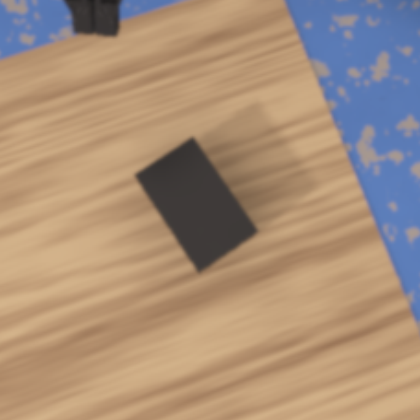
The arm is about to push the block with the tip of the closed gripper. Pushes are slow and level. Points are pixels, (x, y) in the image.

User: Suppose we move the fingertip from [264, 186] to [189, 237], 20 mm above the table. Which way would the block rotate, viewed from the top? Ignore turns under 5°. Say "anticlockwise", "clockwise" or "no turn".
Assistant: clockwise

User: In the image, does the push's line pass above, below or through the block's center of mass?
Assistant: Below it

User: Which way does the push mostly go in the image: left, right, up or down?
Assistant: left
